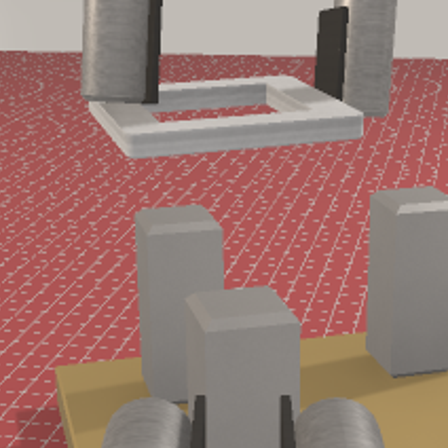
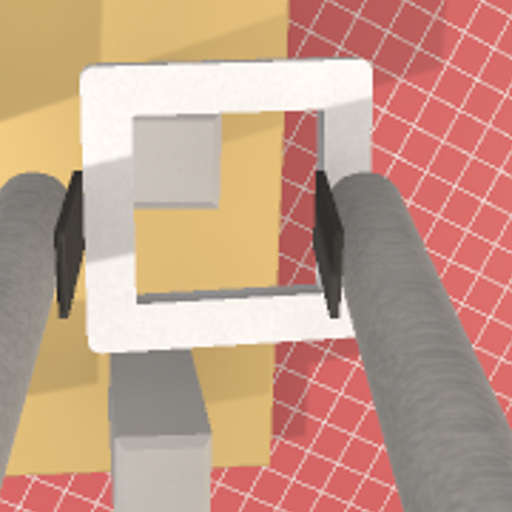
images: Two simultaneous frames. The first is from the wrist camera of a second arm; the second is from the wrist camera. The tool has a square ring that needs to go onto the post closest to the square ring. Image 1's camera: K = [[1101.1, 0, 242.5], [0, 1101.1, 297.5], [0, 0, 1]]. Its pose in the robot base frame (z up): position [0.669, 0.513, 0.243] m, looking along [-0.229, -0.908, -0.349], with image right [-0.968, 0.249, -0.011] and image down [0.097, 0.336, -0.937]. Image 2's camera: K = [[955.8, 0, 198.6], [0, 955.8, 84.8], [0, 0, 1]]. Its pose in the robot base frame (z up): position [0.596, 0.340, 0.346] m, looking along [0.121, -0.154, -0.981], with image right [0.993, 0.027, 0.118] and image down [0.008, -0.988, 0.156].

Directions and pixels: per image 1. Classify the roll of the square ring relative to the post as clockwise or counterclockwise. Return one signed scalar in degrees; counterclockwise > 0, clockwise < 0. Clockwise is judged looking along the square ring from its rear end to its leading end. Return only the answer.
2

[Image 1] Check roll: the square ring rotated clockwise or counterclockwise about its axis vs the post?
Counterclockwise

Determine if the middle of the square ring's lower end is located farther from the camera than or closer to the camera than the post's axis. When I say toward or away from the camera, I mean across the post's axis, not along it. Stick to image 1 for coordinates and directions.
Closer

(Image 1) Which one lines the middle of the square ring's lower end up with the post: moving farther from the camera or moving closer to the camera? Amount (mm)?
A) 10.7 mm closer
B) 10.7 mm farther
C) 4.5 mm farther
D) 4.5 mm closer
C

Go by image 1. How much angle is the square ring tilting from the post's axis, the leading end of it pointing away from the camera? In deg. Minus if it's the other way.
1

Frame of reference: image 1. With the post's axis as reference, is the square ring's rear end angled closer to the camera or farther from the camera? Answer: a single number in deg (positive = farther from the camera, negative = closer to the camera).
-1

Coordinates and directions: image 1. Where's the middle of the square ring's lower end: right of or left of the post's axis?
Left

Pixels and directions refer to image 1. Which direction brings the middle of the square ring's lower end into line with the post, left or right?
Right

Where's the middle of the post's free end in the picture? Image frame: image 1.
(240, 301)

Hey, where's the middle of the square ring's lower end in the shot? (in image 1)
(218, 123)

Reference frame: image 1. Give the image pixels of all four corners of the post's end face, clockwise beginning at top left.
(195, 292), (267, 285), (288, 311), (211, 319)

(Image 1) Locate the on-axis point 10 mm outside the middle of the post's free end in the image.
(240, 257)

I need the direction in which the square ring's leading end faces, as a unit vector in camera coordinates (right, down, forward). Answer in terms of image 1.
[0.02, 0.93, 0.37]

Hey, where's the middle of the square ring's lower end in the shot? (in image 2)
(225, 199)

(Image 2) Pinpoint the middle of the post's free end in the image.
(171, 161)

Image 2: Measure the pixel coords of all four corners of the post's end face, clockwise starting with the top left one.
(130, 120), (213, 121), (211, 201), (129, 202)

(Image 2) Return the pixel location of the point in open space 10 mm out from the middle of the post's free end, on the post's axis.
(176, 174)

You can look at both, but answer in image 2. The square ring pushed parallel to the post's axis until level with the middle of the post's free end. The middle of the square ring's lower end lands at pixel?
(196, 145)

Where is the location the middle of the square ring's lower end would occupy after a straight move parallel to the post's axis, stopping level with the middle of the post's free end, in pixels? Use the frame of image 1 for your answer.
(221, 309)

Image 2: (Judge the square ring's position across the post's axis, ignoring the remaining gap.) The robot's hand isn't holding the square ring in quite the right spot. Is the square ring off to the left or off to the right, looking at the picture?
It's off to the right.

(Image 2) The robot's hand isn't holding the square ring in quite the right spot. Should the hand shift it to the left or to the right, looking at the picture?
It should shift it to the left.
